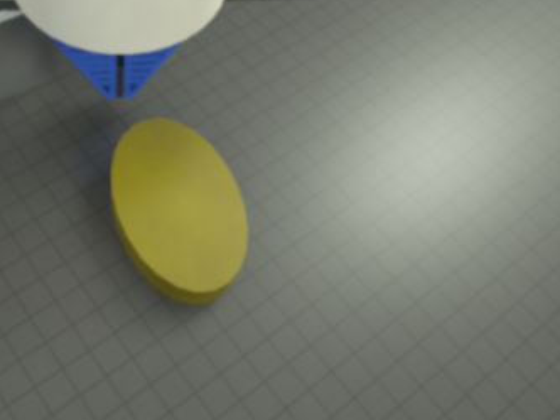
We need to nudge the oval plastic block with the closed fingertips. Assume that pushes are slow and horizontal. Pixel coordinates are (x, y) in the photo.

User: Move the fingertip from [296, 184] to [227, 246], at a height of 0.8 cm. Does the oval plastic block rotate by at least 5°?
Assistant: Yes
